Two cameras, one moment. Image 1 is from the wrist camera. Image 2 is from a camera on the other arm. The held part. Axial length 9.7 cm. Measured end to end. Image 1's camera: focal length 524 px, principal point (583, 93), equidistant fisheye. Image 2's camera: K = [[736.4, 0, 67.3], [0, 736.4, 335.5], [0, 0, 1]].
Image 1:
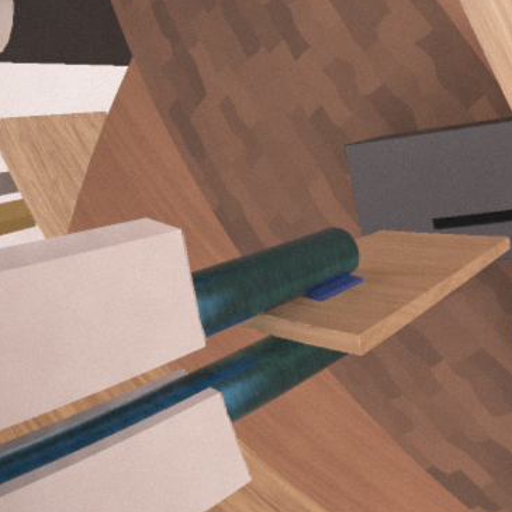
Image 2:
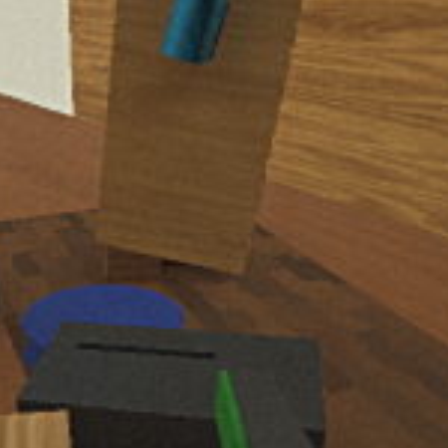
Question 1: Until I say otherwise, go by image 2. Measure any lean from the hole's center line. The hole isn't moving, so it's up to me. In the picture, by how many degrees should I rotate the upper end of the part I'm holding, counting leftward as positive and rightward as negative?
6.5°
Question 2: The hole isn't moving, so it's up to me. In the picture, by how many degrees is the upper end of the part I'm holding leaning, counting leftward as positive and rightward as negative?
-6.5°
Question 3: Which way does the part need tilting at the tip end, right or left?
Right
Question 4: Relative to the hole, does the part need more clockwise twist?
No.
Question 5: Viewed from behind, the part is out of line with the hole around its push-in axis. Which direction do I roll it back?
Counterclockwise
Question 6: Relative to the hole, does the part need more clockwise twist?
No.
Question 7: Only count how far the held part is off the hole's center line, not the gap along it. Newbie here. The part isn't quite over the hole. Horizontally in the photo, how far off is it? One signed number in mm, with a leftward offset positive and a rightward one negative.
-9 mm
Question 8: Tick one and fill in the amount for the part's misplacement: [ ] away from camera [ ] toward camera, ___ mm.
Toward camera, 4 mm
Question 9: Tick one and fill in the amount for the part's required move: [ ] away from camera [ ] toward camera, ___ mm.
Away from camera, 4 mm
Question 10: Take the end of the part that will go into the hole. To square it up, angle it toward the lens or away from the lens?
Toward the lens
